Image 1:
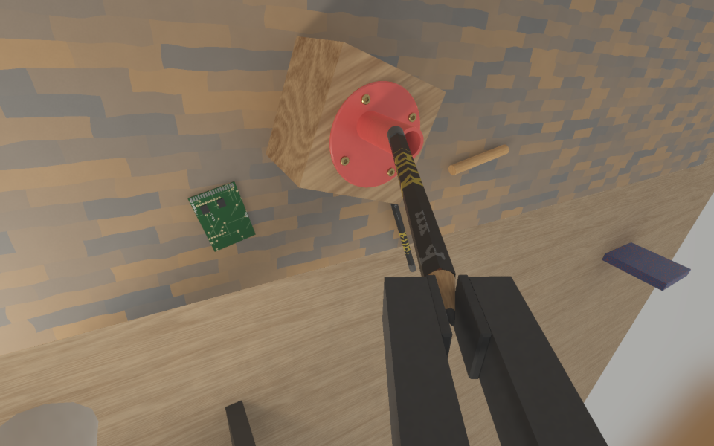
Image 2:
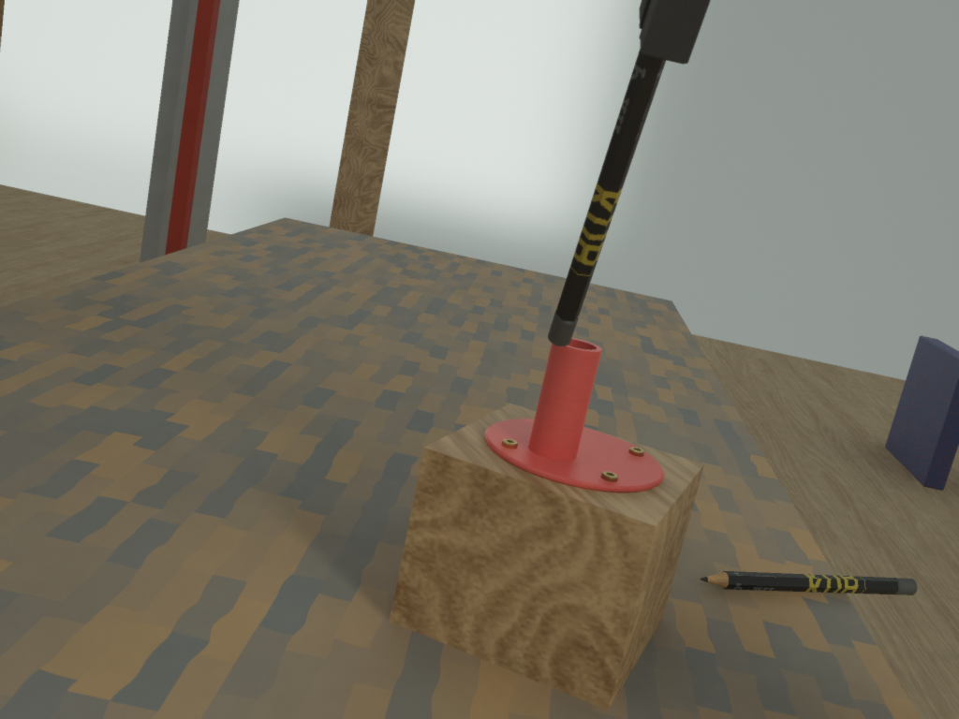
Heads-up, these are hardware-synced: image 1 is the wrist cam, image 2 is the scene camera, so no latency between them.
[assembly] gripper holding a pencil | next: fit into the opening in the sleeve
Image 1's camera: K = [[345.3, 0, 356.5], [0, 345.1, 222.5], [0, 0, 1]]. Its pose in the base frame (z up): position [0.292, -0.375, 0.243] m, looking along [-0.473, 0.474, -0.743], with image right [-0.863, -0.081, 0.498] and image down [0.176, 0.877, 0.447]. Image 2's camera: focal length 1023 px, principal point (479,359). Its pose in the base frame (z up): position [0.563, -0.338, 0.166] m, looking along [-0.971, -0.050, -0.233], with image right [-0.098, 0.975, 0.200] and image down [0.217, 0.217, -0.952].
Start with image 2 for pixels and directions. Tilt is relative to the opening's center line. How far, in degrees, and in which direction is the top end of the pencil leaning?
4° to the right
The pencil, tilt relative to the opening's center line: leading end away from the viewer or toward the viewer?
Away
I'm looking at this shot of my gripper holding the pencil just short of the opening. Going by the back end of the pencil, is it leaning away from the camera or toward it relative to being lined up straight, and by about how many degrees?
Toward the camera, 30°
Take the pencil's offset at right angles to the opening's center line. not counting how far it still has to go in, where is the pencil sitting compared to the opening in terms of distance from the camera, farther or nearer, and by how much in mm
nearer, 14 mm
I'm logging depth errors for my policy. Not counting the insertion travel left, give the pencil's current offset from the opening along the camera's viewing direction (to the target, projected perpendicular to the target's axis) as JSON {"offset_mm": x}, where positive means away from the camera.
{"offset_mm": -14}
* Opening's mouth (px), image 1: (410,144)
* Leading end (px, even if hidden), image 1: (395,133)
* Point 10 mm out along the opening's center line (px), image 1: (420,149)
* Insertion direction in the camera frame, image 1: [-0.50, -0.45, 0.74]
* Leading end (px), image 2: (558,340)
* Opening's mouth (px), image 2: (577,344)
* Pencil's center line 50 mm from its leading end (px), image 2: (592,238)
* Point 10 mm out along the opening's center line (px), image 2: (582,320)
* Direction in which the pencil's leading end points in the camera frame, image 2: [-0.18, 0.70, 0.69]
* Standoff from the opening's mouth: 3 mm
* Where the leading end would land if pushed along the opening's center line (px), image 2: (557,346)
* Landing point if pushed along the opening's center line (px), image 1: (392,132)
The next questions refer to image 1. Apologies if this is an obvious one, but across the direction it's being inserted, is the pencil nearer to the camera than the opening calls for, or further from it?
nearer
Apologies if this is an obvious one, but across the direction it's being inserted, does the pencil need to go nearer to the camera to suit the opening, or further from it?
further
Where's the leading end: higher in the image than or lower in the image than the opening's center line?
Higher
